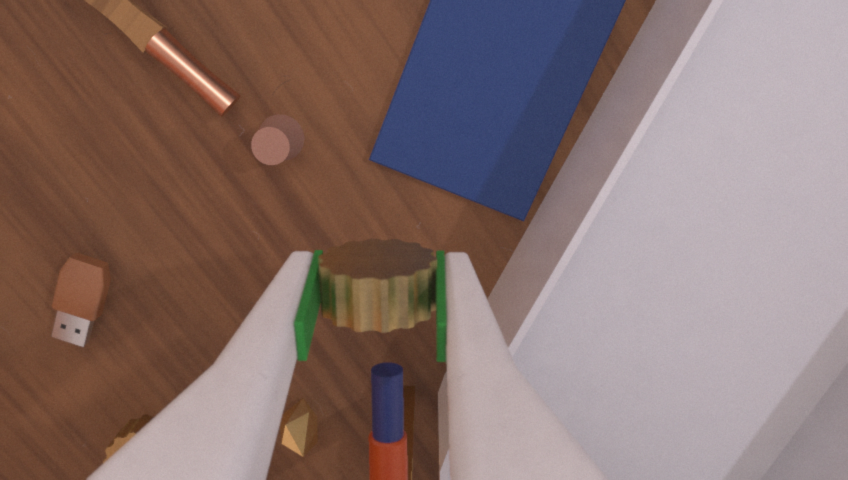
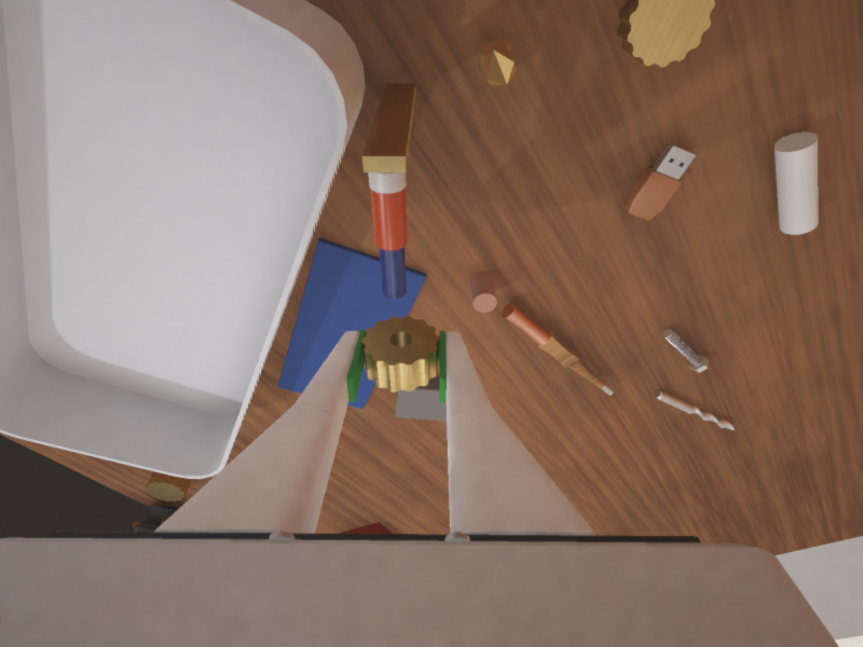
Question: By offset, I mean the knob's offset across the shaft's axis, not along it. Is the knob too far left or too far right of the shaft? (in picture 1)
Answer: left

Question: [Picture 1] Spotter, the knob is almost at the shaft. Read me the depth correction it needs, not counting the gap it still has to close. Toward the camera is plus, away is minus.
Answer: -3 mm

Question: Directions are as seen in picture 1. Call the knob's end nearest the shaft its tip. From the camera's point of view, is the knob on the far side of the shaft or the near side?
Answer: The near side

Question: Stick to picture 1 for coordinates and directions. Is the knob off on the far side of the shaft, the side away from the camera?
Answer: No

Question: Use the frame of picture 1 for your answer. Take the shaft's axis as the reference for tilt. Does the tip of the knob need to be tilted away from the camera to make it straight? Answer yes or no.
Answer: no
